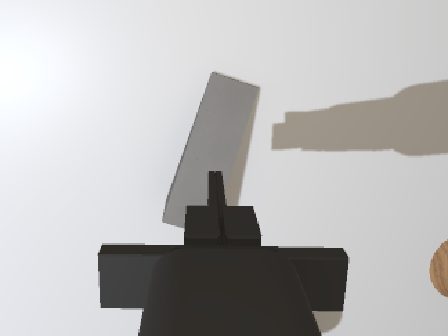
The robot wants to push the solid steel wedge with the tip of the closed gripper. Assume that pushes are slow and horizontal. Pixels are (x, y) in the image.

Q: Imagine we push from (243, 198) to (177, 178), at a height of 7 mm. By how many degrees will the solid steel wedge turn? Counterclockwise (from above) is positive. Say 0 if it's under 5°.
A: -31
